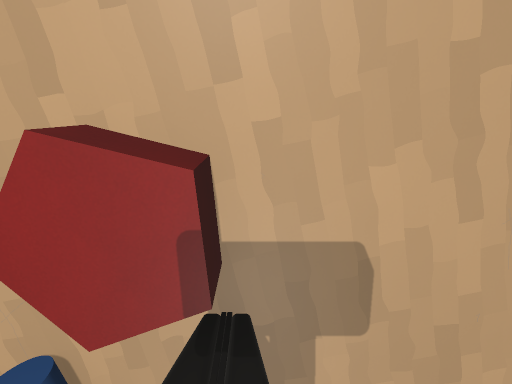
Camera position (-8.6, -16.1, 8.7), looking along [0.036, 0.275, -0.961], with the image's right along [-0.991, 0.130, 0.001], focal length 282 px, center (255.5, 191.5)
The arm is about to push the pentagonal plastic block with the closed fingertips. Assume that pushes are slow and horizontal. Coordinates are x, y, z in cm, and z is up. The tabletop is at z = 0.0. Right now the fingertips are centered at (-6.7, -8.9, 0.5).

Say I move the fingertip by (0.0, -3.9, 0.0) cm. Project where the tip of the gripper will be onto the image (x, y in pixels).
(208, 225)

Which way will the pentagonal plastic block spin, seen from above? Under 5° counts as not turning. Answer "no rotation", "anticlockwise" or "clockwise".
anticlockwise
